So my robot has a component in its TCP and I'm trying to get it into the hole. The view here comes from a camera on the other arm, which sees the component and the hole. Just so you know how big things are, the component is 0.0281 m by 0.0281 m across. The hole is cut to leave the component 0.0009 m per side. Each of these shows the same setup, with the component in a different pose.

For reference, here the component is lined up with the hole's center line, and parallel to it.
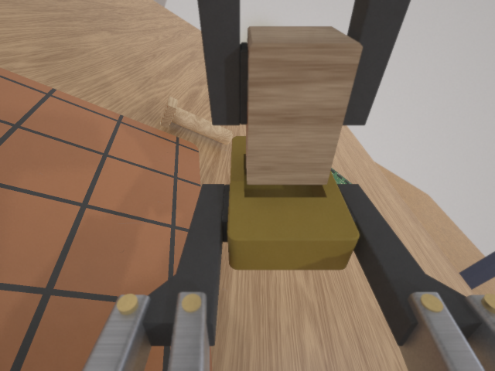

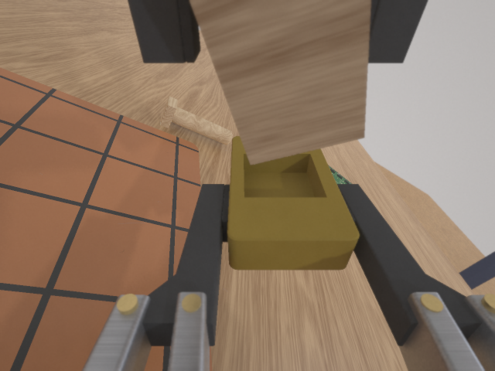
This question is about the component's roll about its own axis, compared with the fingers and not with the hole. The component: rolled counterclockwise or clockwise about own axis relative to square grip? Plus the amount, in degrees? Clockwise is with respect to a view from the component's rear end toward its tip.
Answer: Counterclockwise, 1 degree
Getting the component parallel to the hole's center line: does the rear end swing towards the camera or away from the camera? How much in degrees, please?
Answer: Away, 11 degrees

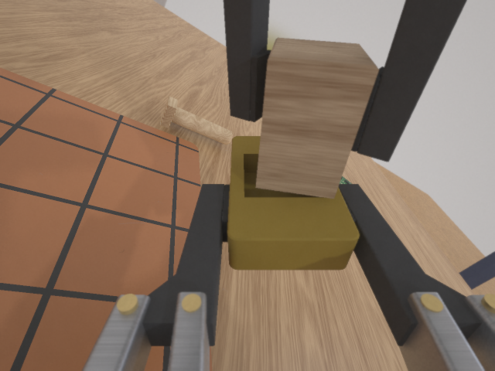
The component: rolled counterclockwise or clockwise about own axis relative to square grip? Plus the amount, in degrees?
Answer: Counterclockwise, 24 degrees
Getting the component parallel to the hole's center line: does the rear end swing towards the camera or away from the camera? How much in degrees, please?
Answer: 0 degrees

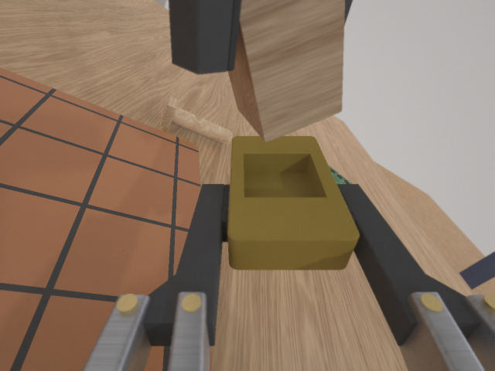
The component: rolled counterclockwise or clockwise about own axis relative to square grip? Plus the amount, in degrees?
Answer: Clockwise, 28 degrees
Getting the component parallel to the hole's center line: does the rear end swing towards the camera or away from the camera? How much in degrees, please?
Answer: Away, 7 degrees

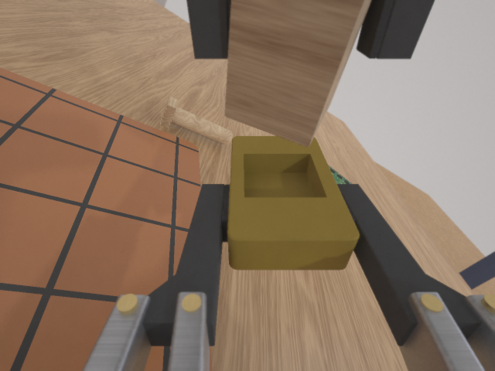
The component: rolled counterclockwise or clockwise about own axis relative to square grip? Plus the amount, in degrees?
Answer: Clockwise, 26 degrees
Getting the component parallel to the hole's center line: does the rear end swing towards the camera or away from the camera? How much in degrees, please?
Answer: Away, 9 degrees

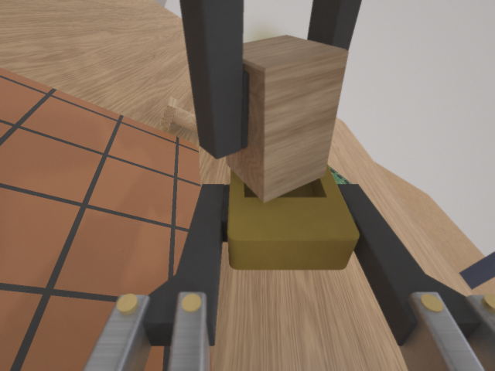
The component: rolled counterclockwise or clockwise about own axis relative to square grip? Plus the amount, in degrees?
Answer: Clockwise, 7 degrees
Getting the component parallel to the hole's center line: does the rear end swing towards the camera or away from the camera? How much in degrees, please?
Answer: Away, 2 degrees

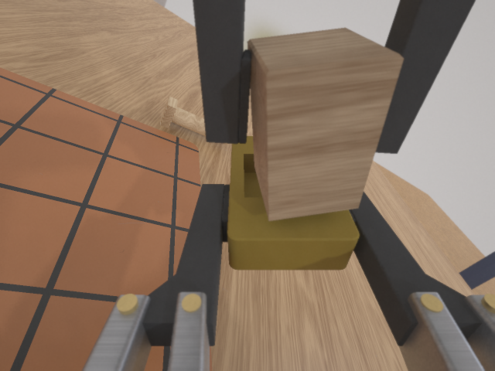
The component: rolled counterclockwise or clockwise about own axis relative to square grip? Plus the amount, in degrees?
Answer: Counterclockwise, 10 degrees
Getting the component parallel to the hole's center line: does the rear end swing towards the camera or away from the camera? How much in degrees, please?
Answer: Away, 4 degrees
